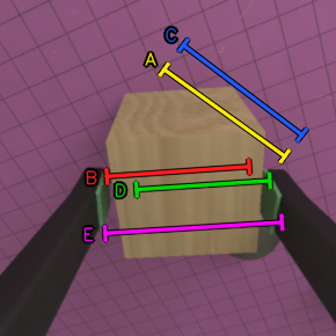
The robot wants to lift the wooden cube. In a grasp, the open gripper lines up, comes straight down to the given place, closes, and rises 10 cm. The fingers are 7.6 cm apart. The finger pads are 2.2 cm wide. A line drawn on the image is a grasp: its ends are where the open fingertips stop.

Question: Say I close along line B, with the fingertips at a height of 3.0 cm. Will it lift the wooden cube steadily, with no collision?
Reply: Yes.
